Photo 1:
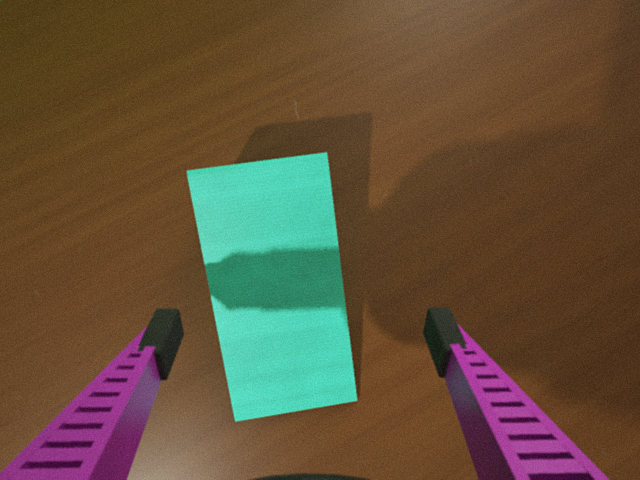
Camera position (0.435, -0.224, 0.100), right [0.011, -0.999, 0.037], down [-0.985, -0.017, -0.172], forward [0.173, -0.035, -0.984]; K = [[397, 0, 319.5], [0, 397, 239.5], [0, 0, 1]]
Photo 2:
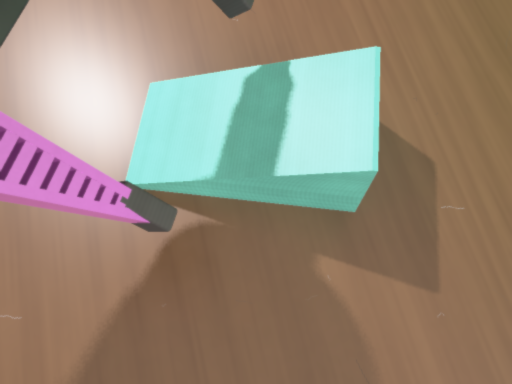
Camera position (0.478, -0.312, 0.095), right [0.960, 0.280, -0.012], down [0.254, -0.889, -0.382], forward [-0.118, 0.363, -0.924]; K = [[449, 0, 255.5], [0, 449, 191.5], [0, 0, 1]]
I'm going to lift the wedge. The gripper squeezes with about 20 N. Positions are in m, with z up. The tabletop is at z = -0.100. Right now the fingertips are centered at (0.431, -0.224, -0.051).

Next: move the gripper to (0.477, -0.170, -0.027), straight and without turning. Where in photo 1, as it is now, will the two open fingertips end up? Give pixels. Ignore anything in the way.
(0, 176) and (279, 178)

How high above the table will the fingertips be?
0.073 m

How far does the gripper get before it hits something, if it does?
All the way
